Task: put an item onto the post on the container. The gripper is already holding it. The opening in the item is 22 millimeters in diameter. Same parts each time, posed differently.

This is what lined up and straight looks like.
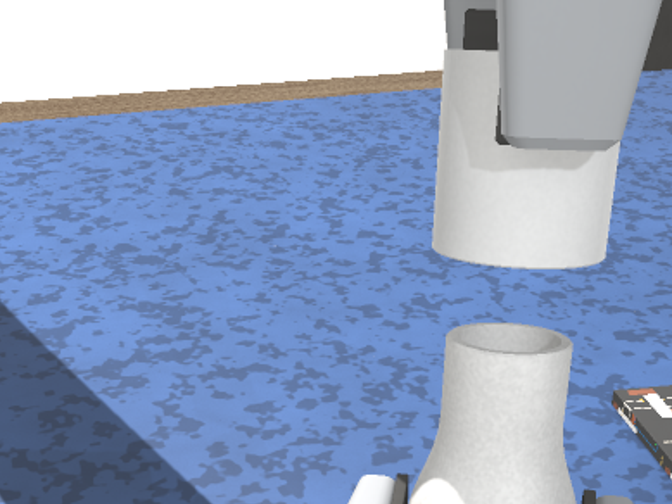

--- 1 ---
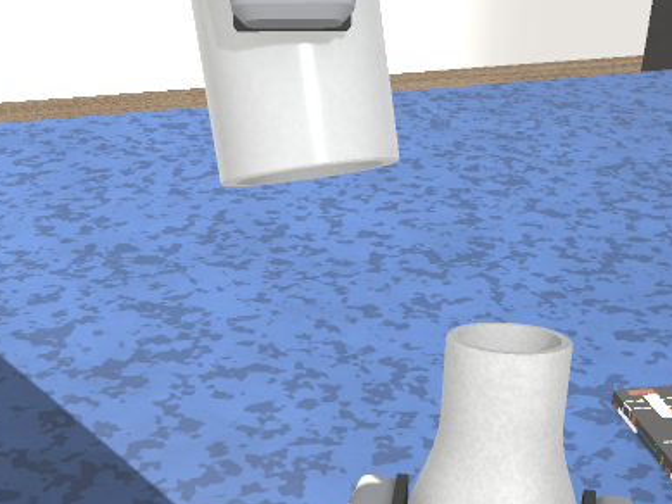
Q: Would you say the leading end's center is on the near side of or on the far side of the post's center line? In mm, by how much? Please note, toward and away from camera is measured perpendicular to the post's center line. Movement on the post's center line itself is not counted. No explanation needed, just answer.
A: Near side, 4 mm

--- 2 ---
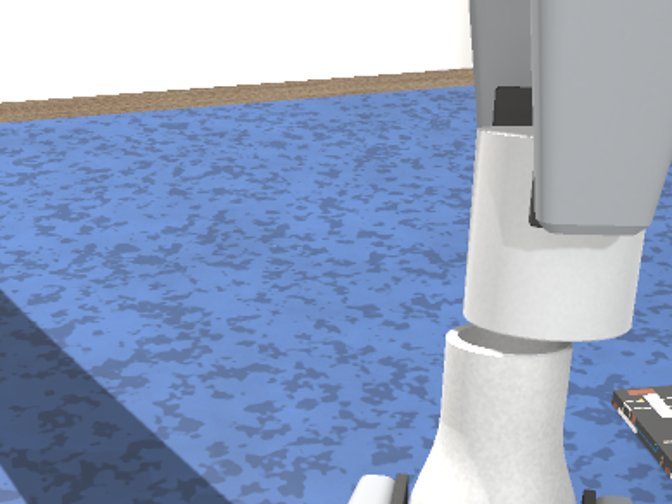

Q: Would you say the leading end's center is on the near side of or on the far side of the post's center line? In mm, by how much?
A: Far side, 2 mm

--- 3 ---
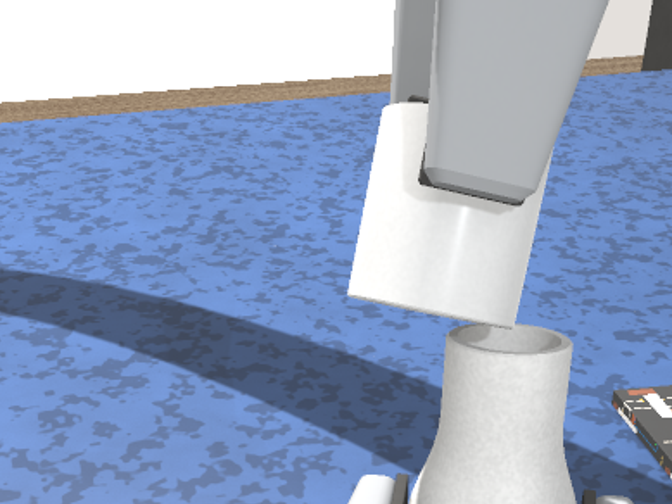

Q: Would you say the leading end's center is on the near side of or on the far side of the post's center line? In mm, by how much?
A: Near side, 3 mm

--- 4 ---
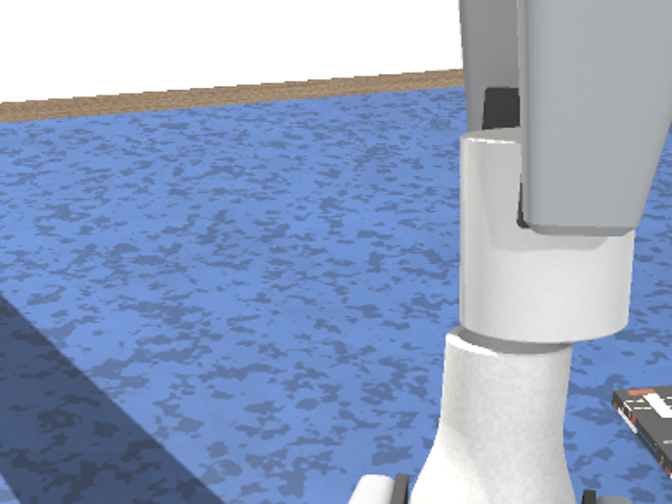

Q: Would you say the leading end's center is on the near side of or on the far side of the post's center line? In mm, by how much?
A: Far side, 2 mm
